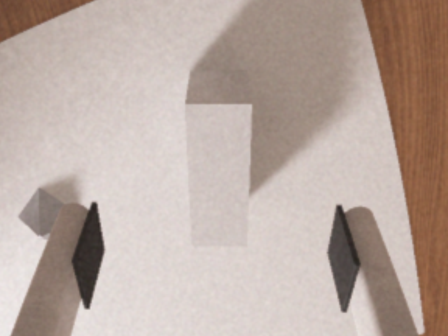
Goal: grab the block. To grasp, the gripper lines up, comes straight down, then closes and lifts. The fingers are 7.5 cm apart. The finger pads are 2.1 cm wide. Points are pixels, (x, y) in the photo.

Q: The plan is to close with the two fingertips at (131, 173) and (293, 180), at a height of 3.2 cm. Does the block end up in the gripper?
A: Yes.
